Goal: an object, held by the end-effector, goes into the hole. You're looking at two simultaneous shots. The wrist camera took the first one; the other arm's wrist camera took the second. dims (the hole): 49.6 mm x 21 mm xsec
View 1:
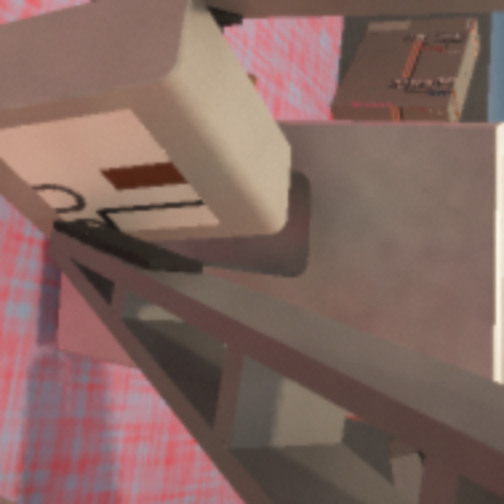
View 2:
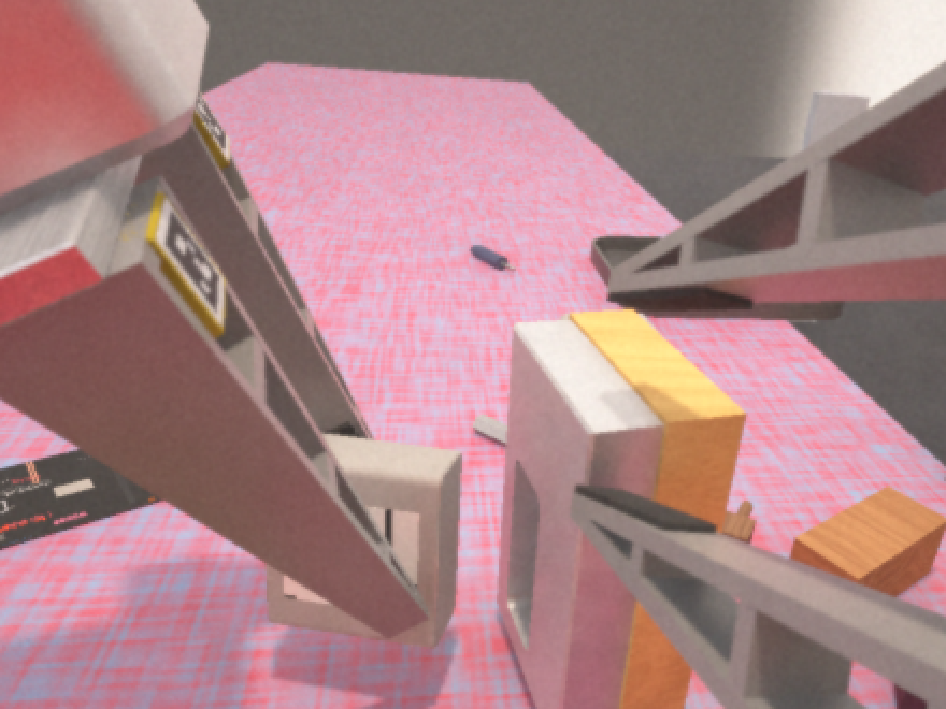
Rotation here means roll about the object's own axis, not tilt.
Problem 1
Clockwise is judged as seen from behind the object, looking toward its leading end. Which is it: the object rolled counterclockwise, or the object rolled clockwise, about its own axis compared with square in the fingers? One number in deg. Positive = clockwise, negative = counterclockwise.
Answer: -18
